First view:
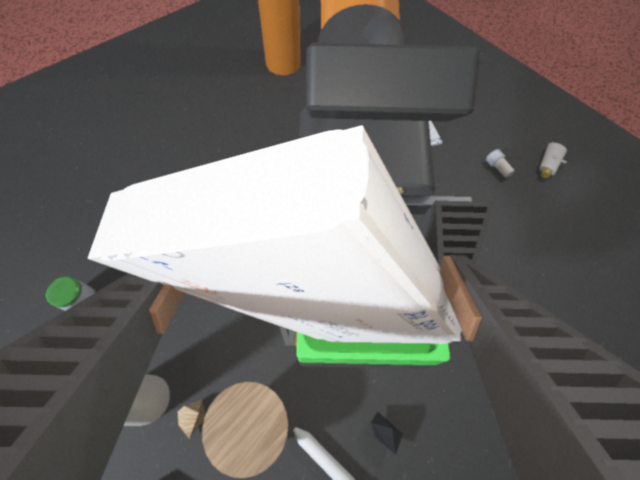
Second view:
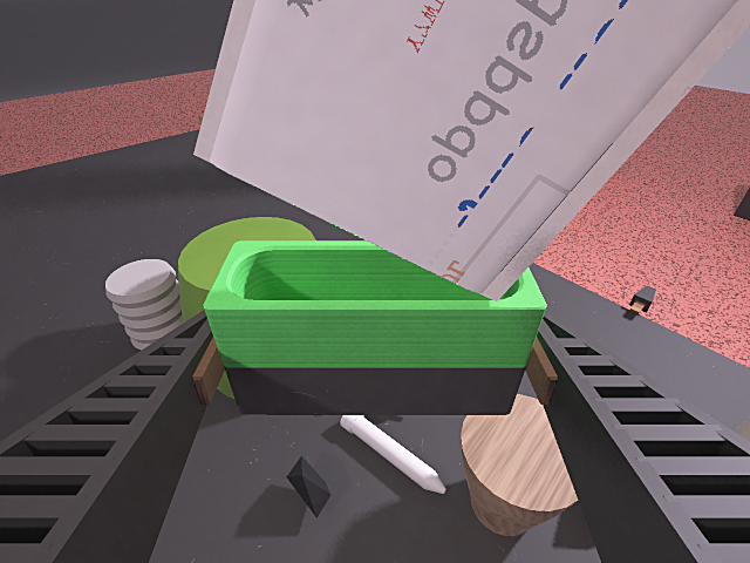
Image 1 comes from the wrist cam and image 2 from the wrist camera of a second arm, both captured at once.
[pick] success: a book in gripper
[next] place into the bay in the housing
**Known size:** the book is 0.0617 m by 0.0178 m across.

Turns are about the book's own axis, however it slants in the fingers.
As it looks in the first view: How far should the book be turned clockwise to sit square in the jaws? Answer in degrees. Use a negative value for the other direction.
-4

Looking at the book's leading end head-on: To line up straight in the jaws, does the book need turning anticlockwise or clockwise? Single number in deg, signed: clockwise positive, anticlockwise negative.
4

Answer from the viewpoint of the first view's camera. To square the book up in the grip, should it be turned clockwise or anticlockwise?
Anticlockwise

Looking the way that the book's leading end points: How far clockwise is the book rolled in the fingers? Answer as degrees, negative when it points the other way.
4
